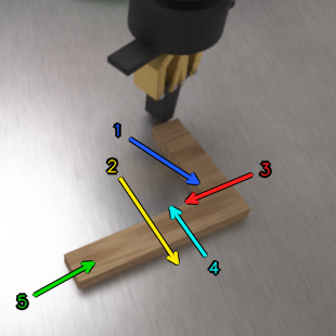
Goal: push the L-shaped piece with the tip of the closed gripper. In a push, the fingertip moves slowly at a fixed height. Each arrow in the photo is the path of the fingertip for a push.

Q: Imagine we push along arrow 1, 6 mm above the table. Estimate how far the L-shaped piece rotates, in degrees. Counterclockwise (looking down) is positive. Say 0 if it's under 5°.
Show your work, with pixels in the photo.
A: The push goes from (130, 139) to (197, 182).
In the photo, it goes mostly right.
The center of mass is at (170, 206).
The push's line passes above the center of mass.
Pushing right, above the center of mass, turns it clockwise.
Answer: -15
